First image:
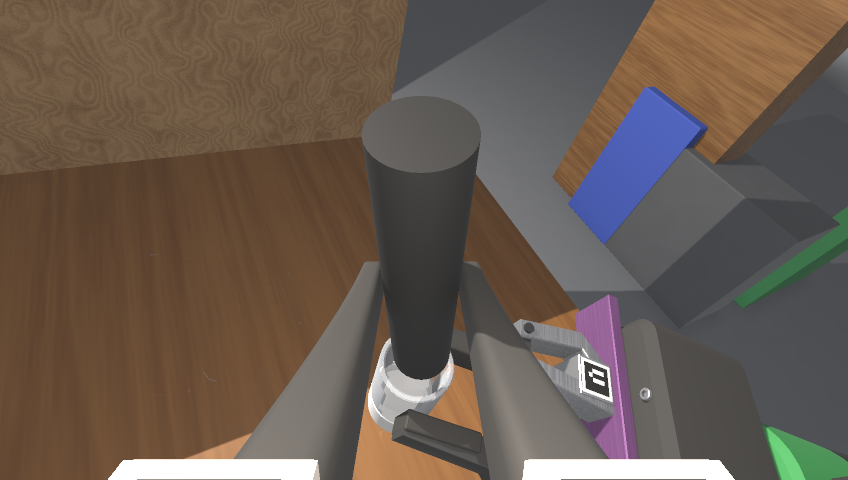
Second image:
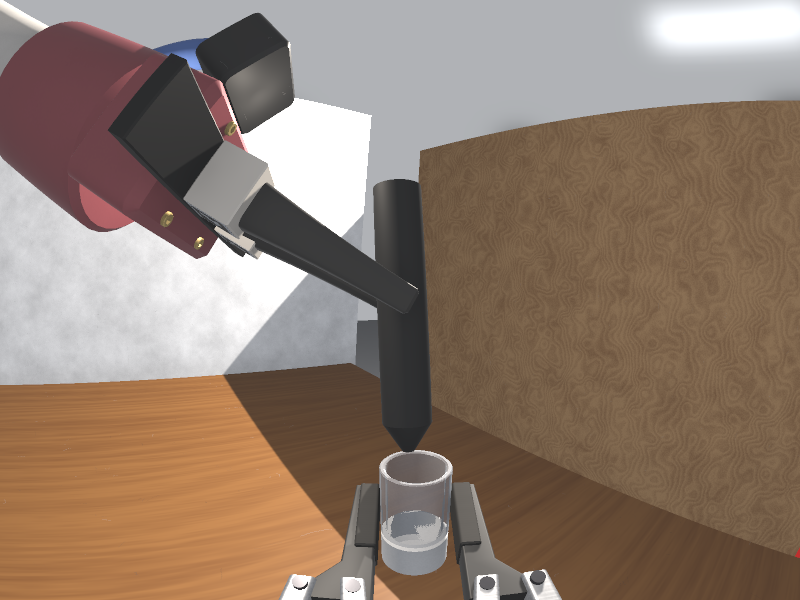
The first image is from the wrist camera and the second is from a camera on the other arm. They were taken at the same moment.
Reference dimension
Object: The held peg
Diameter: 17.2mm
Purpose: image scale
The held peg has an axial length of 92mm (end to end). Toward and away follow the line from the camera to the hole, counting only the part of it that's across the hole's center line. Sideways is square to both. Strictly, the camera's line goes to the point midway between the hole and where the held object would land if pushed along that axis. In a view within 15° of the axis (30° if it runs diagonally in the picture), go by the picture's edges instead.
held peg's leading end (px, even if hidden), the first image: (421, 363)
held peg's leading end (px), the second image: (408, 450)
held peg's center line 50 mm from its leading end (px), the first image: (421, 283)

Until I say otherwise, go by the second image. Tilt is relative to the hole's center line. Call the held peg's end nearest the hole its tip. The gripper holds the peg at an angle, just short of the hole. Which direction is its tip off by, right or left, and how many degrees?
Right, 3 degrees

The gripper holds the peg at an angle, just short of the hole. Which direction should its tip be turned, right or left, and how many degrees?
Left, 3 degrees

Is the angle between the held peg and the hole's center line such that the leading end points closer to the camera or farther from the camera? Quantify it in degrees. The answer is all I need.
closer, 11°

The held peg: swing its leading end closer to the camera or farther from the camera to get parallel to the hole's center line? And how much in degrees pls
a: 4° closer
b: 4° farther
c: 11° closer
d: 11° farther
d
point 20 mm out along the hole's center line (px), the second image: (416, 415)
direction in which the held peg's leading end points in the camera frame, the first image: [0.00, 0.60, 0.80]
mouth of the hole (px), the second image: (415, 466)
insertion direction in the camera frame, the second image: [0.00, 0.99, 0.12]
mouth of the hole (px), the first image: (417, 363)
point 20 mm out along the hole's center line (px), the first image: (429, 339)
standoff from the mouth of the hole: 6.8 mm

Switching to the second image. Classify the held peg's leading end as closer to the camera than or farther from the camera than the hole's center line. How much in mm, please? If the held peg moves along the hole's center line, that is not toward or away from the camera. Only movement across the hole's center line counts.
closer, 0.5 mm
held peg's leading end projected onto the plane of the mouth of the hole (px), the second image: (408, 466)
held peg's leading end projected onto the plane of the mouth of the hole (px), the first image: (417, 371)

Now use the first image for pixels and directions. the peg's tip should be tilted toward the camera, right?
yes
